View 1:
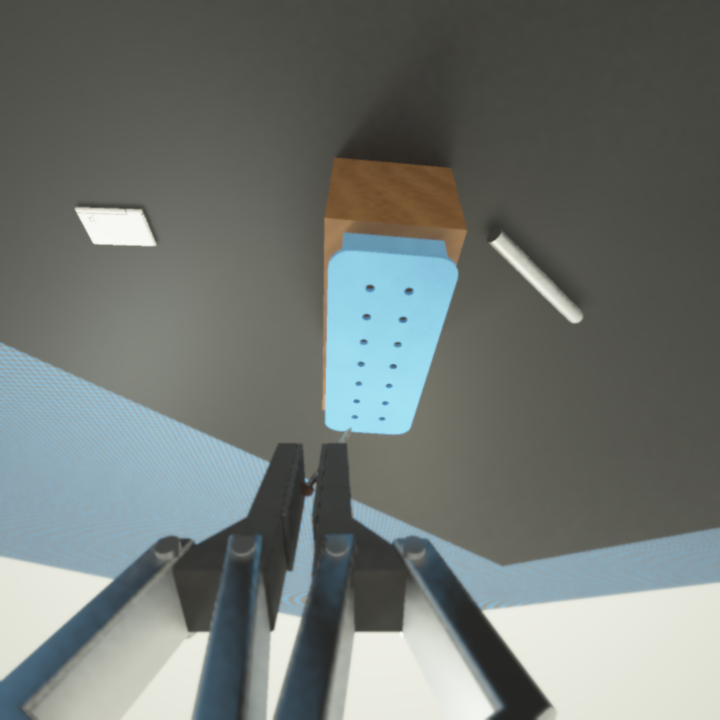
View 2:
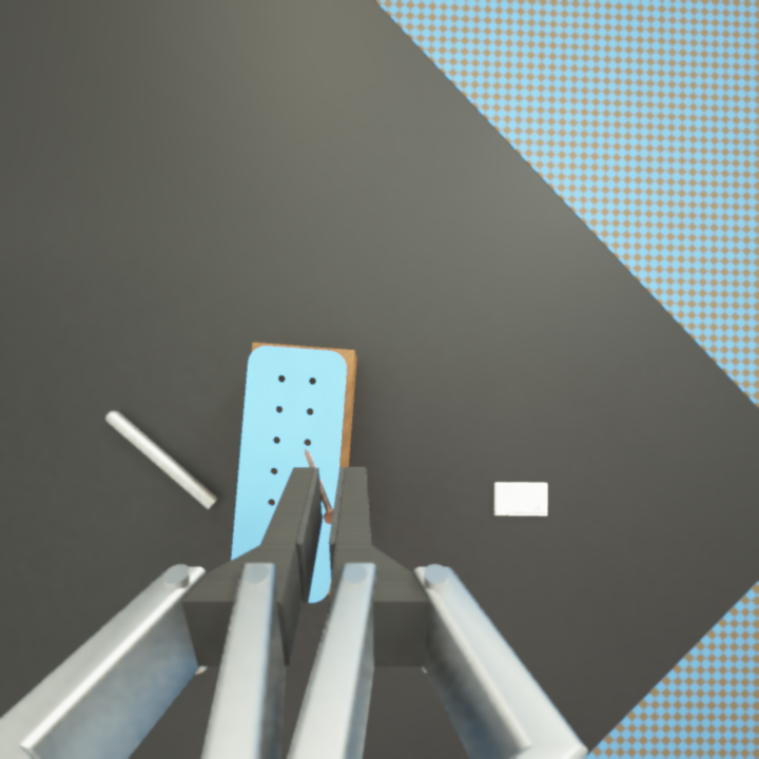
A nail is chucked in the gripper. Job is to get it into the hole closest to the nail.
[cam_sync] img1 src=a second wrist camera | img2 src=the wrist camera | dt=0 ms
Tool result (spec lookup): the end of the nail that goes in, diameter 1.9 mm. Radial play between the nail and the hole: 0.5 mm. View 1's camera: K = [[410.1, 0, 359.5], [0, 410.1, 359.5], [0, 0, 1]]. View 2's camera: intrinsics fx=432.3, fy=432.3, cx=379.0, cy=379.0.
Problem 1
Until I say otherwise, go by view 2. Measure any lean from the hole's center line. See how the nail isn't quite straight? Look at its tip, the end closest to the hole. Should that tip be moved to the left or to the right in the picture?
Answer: Right
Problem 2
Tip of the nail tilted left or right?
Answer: Left
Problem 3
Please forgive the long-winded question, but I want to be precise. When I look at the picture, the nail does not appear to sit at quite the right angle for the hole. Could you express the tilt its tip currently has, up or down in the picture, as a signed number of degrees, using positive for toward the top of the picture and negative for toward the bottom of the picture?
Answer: +25°
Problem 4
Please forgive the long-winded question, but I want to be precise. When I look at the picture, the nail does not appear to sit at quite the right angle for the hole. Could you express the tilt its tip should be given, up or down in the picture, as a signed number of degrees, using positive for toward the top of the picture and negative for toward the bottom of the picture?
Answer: -25°
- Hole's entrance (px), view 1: [358, 383]
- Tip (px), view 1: [351, 427]
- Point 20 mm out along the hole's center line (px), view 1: [356, 429]
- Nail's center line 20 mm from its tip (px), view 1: [327, 460]
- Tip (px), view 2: [305, 448]
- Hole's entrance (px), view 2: [307, 442]
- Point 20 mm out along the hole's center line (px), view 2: [299, 449]
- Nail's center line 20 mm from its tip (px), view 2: [319, 485]
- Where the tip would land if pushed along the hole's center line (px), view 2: [312, 442]
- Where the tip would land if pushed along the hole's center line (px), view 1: [353, 383]
